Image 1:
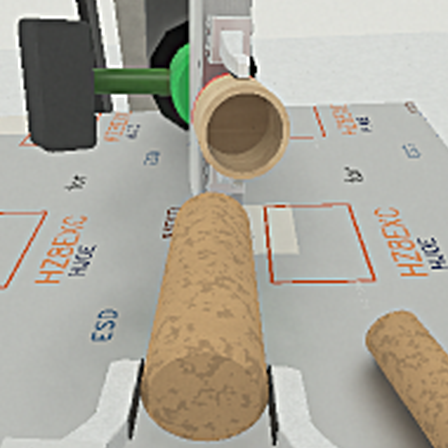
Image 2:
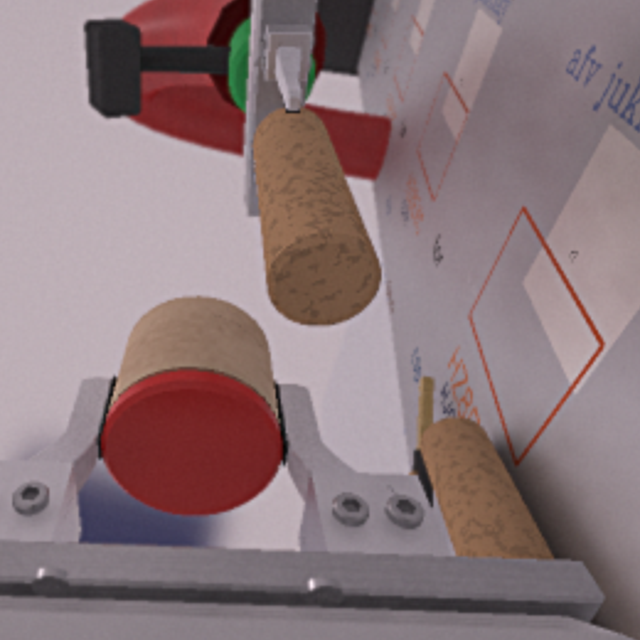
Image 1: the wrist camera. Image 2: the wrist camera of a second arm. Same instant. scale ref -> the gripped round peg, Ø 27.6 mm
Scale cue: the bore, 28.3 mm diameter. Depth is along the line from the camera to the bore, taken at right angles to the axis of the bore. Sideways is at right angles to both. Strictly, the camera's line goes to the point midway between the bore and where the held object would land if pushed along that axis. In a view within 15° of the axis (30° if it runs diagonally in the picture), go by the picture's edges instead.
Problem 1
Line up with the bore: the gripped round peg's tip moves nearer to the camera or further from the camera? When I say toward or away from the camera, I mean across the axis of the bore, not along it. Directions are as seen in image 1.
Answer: nearer
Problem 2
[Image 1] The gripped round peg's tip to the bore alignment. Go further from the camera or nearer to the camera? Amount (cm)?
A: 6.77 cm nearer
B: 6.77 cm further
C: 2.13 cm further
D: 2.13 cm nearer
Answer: D
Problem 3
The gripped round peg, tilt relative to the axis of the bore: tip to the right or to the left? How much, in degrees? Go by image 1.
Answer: right, 7°
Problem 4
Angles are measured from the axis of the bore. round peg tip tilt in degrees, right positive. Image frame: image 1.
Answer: 7
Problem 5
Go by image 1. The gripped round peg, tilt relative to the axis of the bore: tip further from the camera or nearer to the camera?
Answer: further
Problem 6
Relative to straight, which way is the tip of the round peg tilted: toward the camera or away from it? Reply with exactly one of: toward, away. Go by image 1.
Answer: away
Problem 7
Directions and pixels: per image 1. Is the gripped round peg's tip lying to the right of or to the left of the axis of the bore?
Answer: left
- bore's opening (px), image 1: (244, 134)
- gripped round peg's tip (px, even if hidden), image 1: (212, 227)
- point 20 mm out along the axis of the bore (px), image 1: (254, 148)
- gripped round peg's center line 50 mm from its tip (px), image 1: (209, 294)
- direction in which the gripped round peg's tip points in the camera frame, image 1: [0.02, -0.51, 0.86]
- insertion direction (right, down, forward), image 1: [-0.11, -0.51, 0.85]
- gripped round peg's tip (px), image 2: (324, 286)
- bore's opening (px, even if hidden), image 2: (197, 359)
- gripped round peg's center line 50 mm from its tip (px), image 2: (302, 195)
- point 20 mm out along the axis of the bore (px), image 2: (200, 316)
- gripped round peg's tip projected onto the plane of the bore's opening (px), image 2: (335, 317)
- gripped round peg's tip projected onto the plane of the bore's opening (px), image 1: (207, 212)
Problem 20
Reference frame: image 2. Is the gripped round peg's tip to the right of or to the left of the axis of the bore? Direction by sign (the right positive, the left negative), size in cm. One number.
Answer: 3.15
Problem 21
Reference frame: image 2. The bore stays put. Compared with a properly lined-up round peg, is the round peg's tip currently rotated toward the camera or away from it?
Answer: The tip is rotated 7° away from the camera.
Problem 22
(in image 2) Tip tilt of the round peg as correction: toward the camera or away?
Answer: As correction, the tip should be tilted 7° toward the camera.
